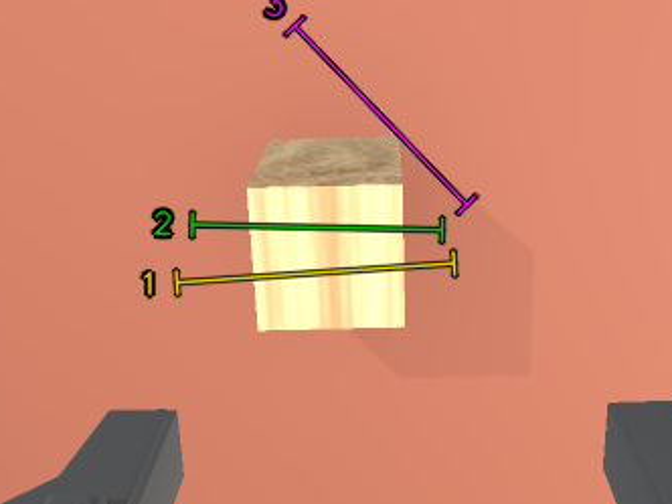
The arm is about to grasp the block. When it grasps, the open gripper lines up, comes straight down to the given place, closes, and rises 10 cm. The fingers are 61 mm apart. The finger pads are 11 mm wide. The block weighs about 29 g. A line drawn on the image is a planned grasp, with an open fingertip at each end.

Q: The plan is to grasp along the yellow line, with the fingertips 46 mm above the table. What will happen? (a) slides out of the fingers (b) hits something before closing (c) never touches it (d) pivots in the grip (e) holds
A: c
